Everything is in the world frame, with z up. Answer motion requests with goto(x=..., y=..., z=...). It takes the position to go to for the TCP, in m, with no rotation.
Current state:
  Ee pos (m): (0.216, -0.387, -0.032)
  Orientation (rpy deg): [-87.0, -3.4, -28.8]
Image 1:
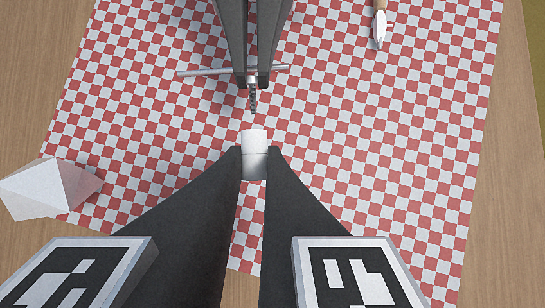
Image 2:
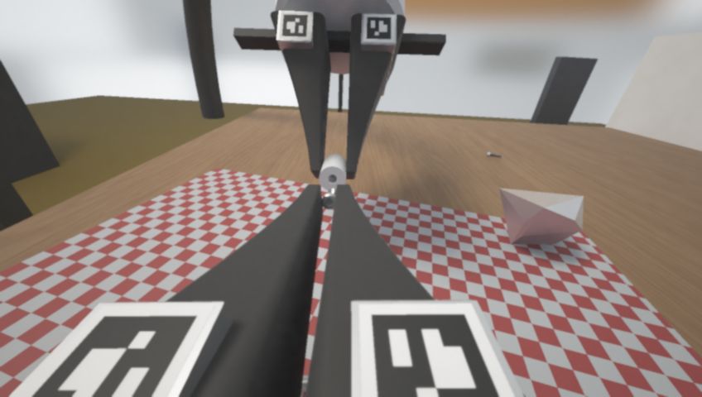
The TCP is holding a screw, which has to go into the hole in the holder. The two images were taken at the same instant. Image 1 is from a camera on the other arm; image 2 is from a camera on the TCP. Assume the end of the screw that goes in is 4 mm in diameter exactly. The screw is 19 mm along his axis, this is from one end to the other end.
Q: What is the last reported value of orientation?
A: [-87.0, -3.4, -28.8]
